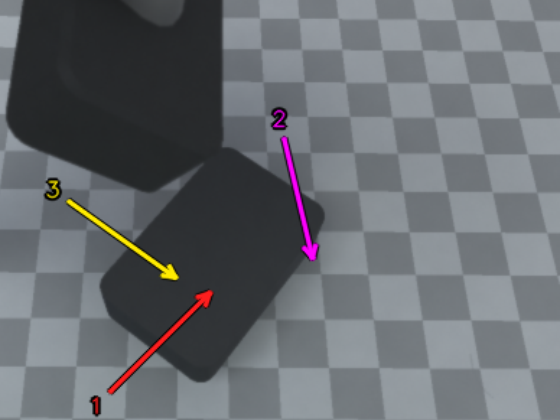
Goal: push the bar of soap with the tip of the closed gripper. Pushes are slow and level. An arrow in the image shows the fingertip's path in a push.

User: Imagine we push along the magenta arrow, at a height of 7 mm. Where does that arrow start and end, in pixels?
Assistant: From (284, 138) to (312, 257)

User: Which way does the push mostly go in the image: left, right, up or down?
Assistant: down

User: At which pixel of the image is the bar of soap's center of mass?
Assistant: (213, 261)

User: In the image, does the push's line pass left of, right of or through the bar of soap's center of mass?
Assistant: Right of it

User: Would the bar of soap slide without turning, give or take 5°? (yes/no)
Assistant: no
